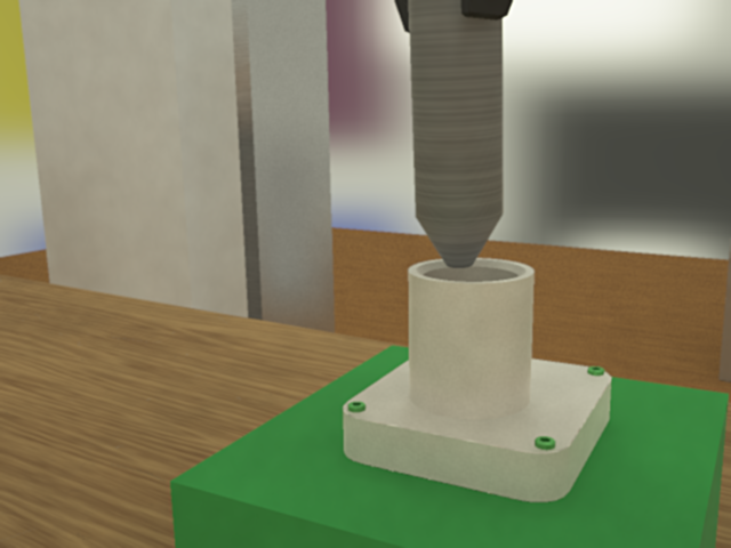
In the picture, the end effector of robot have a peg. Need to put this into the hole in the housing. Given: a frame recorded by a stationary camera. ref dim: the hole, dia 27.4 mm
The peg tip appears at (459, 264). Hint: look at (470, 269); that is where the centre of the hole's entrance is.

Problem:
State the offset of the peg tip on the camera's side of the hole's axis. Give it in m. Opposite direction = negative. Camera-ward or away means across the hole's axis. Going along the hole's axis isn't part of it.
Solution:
-0.0048

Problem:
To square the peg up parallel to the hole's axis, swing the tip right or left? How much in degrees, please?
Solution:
1 deg left

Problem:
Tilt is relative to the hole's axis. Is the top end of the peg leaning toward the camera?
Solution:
Yes

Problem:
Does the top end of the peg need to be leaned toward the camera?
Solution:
No
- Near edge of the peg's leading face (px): (459, 268)
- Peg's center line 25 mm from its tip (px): (458, 179)
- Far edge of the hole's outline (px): (470, 260)
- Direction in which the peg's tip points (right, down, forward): [0.05, 0.96, 0.29]
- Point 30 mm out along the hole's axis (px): (471, 163)

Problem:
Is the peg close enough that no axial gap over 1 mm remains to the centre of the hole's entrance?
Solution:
Yes
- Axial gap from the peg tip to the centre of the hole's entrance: 0.0005 m
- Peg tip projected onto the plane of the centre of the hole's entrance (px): (459, 266)
